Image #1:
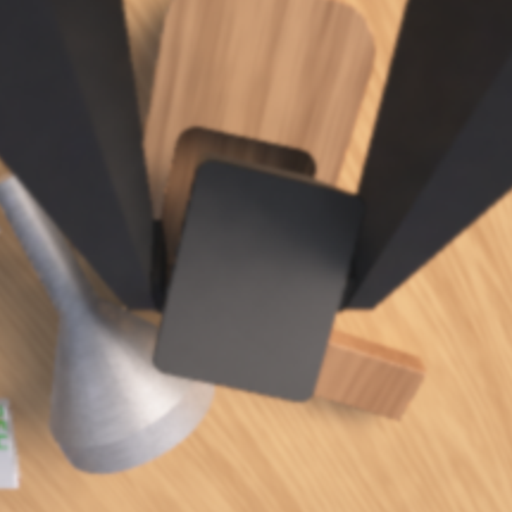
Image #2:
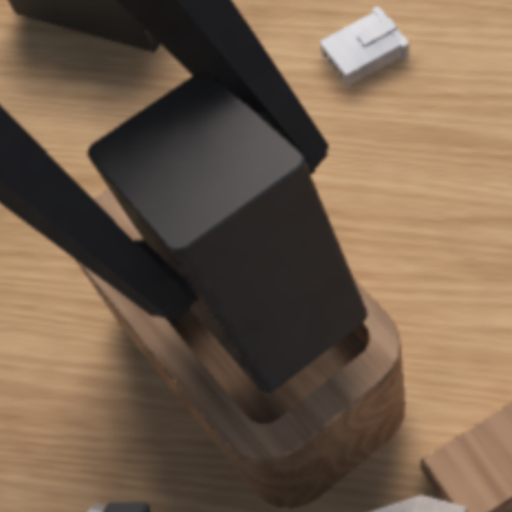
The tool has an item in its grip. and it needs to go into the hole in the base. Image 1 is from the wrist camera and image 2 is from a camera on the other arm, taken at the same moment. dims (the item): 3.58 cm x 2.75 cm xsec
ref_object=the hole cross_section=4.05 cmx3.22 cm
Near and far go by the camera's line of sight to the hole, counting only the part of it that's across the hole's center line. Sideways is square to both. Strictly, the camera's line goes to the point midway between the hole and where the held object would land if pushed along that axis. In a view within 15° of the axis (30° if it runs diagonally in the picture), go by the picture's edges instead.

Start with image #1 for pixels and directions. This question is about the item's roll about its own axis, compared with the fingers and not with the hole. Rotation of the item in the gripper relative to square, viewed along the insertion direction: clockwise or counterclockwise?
Clockwise

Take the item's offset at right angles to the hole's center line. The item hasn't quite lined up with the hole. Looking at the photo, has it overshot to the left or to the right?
It has overshot to the right.

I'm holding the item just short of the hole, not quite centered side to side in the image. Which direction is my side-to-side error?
Rightward.

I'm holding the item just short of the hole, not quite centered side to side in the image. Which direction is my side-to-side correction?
Leftward.

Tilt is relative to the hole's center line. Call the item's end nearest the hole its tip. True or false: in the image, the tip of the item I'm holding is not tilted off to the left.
False

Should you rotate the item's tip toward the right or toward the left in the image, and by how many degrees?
Toward the right, 3°

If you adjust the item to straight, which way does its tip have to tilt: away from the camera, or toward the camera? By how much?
Toward the camera, 14 degrees

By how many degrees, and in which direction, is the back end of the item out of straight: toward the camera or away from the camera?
14°, toward the camera

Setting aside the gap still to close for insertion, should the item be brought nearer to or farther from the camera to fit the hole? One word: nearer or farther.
nearer

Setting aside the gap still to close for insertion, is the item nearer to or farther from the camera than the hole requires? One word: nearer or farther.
farther
